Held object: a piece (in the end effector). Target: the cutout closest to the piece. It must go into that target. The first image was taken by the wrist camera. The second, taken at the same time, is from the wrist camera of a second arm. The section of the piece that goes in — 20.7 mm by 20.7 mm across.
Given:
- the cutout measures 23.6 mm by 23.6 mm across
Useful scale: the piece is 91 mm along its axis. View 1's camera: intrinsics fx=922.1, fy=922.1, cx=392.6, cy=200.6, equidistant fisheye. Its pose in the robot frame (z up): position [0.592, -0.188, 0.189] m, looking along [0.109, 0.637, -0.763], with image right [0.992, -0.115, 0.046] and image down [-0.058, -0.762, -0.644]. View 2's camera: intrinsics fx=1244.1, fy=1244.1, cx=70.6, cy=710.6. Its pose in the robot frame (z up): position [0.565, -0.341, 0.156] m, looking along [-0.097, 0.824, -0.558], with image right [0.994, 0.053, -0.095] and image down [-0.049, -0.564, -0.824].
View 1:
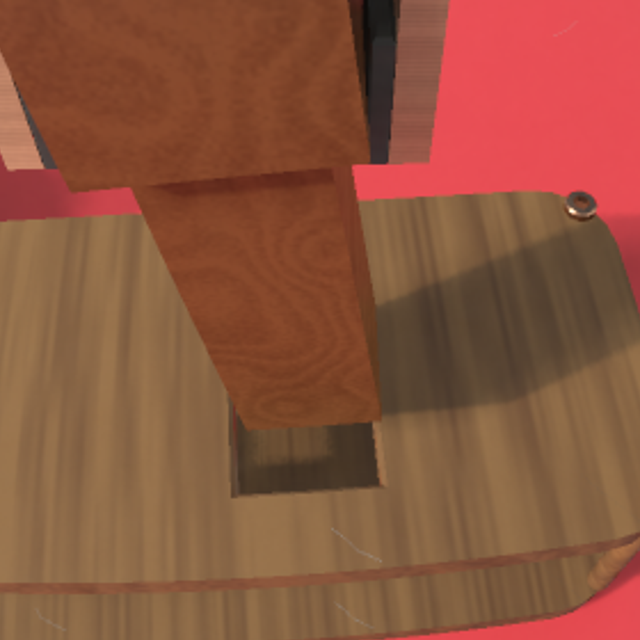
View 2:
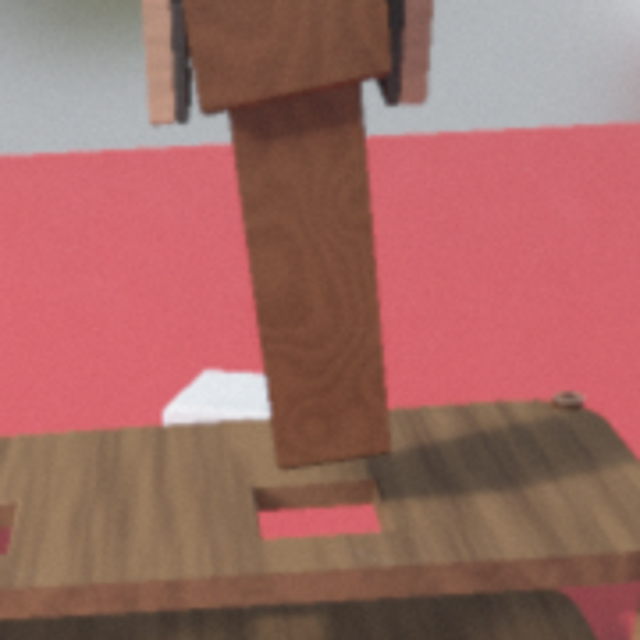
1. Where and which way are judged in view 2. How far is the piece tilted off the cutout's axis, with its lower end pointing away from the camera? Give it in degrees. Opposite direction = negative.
2
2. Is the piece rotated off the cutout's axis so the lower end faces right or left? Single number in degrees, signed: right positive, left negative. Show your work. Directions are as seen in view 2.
Lower end at [330, 442]
50 mm back along its center line: [300, 166]
If it were straight, that would be at [337, 160]
The difference has a component of 36.9 px left
At about 6.11 px/mm, that's 36.9 / 6.11 = 6.0 mm
Its rear end leans asin(6.0 / 50) = 7° that way, so its lower end points right
Answer: 7
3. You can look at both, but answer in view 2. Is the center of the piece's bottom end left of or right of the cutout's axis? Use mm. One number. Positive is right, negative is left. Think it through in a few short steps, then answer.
Lower end at [330, 442], cutout at [320, 505]
Gap along the axis ≈ 11.0 mm
Pushed straight in, it lands at [329, 496]
Its miss has a component of 9.4 px right
Scale that way ≈ 5.28 px/mm
Offset = 9.4 / 5.28 = 1.8 mm
Answer: 1.8
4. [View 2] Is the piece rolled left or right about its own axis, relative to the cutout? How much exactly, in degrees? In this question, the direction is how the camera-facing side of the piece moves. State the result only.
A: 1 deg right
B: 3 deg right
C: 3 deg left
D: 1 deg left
C
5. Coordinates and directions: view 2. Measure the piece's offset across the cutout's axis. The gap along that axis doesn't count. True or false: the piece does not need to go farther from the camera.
True
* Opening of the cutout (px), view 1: [304, 423]
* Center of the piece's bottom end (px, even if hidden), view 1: [314, 370]
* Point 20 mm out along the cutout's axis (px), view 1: [299, 363]
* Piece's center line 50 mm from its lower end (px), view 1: [251, 161]
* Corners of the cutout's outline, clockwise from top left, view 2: [254, 484], [373, 476], [392, 528], [262, 536]
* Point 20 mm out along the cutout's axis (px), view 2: [322, 405]
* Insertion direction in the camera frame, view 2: [0.09, 0.82, 0.56]
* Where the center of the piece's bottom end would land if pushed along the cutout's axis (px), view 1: [315, 402]
